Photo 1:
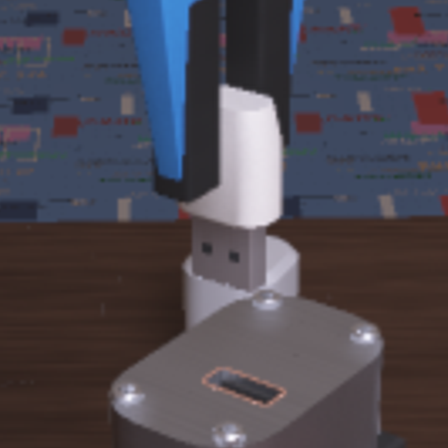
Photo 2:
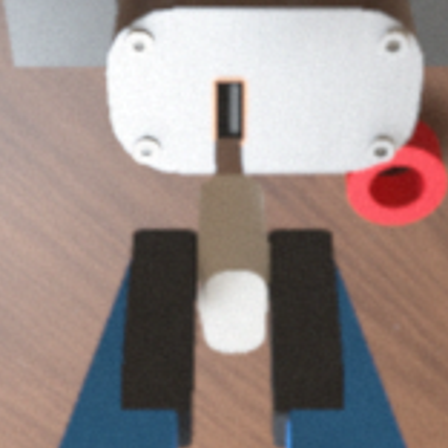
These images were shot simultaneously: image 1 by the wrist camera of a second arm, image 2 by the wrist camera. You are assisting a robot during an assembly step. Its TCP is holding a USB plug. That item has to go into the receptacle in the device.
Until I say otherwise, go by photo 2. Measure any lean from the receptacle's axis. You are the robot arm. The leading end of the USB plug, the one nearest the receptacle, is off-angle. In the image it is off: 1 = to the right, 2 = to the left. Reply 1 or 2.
2
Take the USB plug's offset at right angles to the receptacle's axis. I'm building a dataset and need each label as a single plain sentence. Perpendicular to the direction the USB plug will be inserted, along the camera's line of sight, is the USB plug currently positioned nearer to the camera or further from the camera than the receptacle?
It is positioned nearer to the camera.
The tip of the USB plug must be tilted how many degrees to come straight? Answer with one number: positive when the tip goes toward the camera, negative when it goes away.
+2.0°
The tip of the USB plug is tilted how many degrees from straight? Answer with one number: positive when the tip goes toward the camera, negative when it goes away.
-2.0°
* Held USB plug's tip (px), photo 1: (229, 280)
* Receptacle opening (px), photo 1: (243, 386)
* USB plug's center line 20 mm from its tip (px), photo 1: (228, 164)
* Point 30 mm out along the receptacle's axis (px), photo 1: (244, 224)
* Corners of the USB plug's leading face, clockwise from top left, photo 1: (191, 275), (207, 266), (267, 284), (251, 294)
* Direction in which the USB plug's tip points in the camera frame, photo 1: [0.02, 0.86, 0.51]
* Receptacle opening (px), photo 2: (229, 111)
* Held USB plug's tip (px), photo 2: (228, 170)
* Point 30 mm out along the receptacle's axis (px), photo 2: (228, 232)
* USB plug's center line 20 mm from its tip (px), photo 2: (232, 257)
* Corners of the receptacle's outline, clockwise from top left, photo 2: (213, 79), (245, 79), (244, 142), (214, 142)
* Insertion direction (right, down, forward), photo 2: [0.00, -0.70, 0.72]
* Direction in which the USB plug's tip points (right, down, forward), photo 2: [-0.03, -0.67, 0.74]
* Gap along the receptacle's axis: 19.2 mm
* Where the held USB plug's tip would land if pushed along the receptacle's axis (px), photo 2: (228, 96)
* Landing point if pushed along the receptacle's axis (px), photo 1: (228, 381)
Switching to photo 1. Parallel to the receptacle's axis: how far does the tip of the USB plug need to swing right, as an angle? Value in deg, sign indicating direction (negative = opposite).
-0.5
